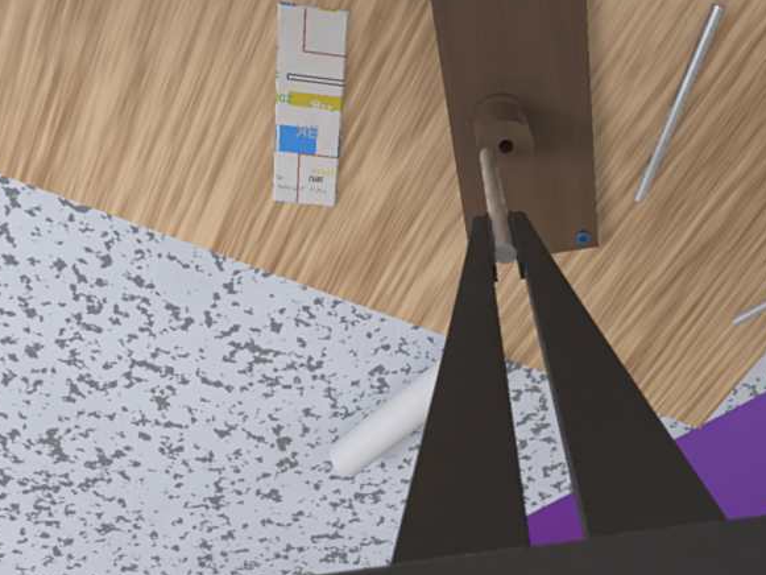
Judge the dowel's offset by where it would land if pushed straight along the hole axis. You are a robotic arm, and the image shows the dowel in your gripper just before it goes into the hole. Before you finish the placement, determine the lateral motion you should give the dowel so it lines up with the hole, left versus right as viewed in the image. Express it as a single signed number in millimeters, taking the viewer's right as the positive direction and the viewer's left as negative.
+6.0 mm
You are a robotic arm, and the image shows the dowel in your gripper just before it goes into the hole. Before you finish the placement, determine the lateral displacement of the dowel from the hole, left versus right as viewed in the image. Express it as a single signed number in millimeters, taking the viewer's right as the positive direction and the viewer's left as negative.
-6.0 mm
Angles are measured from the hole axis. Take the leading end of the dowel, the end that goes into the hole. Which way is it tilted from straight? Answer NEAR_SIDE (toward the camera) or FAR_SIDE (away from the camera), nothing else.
FAR_SIDE
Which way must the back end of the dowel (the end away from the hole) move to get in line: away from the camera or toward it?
Away from the camera
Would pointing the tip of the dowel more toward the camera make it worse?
No
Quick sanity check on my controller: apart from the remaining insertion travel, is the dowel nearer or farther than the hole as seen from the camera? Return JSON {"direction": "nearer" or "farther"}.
{"direction": "nearer"}
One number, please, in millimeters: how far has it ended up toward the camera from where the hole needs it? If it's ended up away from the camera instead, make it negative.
+1.3 mm
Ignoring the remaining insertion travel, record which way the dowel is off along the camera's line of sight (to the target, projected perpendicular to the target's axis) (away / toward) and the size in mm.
Toward, 1.3 mm
